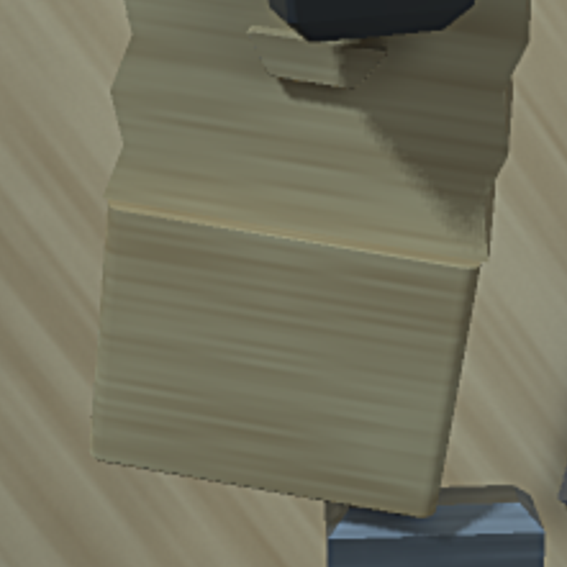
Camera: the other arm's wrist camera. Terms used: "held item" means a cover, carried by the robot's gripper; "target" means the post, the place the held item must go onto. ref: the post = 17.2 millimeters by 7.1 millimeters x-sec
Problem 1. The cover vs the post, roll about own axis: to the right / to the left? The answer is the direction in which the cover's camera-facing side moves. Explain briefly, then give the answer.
Across its leading end, its midline runs from (112, 404) to (441, 462)
Matched to the post, that would run from (108, 417) to (441, 447)
So it's rolled about 9° to the left
Answer: Left

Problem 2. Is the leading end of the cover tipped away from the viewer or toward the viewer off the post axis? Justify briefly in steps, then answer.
If it were straight, the cover would be seen about 68° from end-on
It's seen about 58° from end-on
Its tail end leans 68 - 58 = 10° toward the viewer, so its leading end points away from the viewer
Answer: Away

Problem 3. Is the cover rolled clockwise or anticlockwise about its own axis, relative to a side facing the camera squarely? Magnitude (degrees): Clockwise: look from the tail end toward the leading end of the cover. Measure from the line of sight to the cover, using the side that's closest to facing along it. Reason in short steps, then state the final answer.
Across its leading end, its midline runs from (112, 404) to (441, 462)
Square to the camera, that would run from (109, 411) to (442, 454)
So it's rolled about 5° clockwise
Answer: Clockwise, 5°

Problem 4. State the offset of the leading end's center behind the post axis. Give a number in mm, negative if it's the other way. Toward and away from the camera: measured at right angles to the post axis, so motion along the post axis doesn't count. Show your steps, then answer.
Leading end at (276, 433), post at (432, 496)
Gap along the axis ≈ 4.0 mm
Pushed straight on, it lands at (277, 477)
Its miss has a component of 21.2 px away from the viewer
Scale that way ≈ 4.93 px/mm
Offset = 21.2 / 4.93 = 4.3 mm
Answer: 4.3

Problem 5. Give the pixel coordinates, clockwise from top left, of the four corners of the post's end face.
(346, 490), (512, 484), (519, 502), (349, 508)

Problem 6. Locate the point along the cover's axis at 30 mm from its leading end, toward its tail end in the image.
(320, 95)

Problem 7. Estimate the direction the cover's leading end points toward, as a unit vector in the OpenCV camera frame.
[-0.12, 0.90, 0.42]
